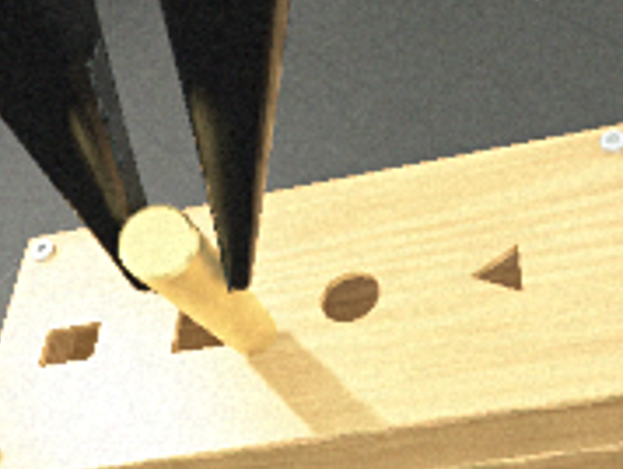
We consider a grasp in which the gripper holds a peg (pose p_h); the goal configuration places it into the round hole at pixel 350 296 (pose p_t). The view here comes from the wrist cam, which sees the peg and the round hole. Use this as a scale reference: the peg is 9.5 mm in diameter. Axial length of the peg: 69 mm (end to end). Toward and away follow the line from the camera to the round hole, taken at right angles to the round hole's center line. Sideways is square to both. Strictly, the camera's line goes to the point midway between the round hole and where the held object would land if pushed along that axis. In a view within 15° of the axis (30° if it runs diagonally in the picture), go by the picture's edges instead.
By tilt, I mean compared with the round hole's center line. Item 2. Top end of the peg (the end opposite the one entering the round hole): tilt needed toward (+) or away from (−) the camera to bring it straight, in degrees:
-29.0°

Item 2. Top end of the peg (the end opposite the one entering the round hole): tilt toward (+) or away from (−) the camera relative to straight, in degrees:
29.0°

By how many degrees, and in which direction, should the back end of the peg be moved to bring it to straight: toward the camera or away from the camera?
29.0°, away from the camera

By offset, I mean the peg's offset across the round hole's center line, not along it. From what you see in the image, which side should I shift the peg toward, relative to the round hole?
The right

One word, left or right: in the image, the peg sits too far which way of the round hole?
left
